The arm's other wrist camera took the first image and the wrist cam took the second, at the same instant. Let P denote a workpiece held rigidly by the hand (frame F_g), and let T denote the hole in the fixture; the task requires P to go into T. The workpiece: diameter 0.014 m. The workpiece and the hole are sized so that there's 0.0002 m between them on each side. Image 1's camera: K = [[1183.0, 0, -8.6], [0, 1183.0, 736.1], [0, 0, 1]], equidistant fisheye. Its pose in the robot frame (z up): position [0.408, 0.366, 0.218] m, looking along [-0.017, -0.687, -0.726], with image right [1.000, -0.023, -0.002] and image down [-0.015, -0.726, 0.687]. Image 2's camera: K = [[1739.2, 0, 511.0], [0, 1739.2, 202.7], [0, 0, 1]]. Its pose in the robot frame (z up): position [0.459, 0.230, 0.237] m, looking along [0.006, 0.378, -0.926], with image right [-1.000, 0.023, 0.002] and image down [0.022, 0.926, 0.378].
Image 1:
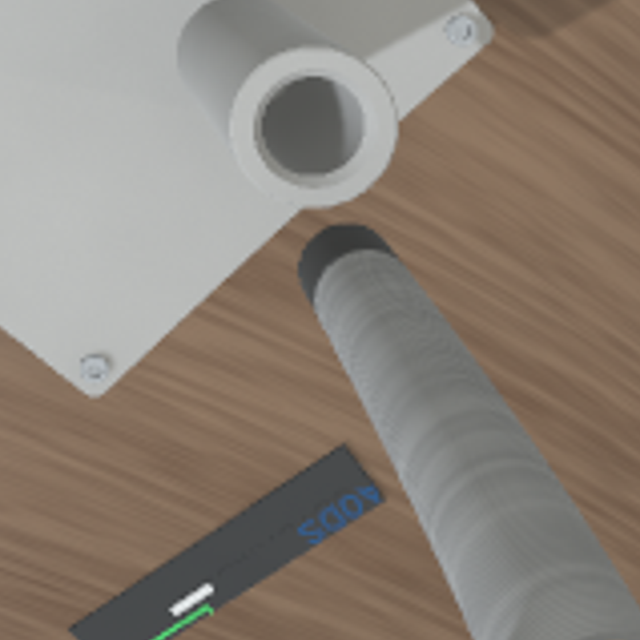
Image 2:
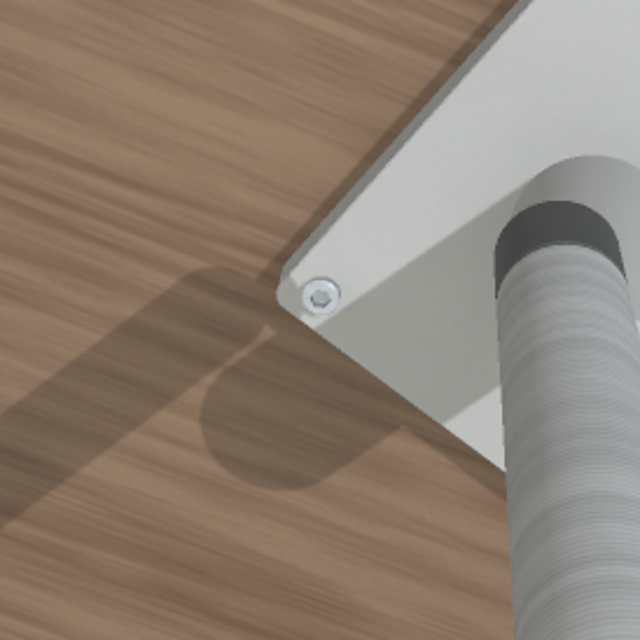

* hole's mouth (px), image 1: (316, 129)
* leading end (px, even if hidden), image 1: (344, 266)
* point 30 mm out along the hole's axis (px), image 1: (378, 195)
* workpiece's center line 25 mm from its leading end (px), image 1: (389, 335)
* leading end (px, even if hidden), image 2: (556, 255)
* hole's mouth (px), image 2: (611, 411)
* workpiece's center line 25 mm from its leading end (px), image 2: (571, 362)
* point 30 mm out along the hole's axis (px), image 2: (628, 560)
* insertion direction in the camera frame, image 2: [0.00, -0.38, 0.93]
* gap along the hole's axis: 0.4 mm
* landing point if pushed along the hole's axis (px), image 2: (556, 253)
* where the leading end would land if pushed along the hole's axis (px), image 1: (344, 265)
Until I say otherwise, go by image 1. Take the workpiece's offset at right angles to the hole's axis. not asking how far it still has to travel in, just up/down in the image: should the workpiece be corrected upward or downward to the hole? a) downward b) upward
b
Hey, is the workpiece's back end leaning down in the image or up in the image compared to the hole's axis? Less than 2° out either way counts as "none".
none
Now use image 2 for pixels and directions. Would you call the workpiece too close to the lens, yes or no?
Yes
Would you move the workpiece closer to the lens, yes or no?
No
